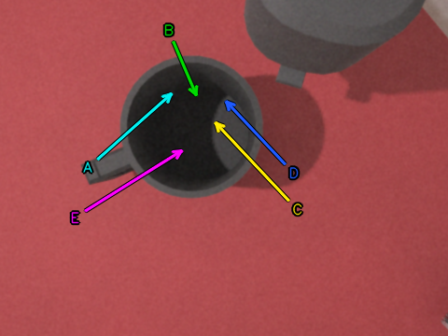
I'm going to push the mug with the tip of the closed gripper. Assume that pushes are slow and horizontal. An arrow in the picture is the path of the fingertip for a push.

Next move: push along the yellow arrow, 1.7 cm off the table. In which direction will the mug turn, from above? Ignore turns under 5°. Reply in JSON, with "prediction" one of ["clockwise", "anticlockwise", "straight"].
{"prediction": "anticlockwise"}
